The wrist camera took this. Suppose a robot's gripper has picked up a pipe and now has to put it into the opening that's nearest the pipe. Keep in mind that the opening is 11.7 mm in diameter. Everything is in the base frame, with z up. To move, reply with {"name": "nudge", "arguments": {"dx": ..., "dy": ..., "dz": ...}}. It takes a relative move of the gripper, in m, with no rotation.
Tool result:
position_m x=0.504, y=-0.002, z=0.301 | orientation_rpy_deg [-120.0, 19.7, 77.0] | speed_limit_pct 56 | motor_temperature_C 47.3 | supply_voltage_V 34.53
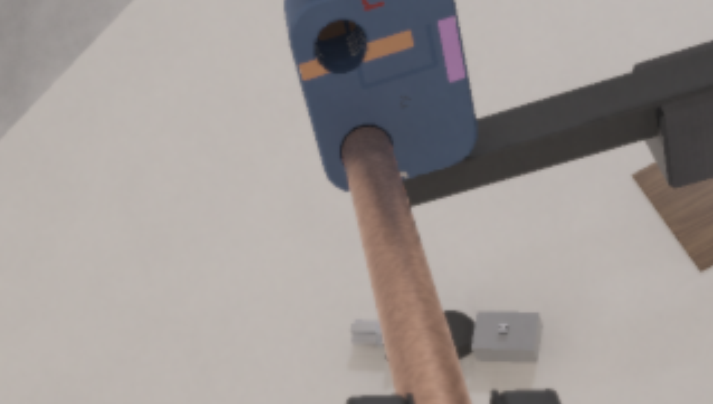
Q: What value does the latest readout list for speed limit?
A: 56%
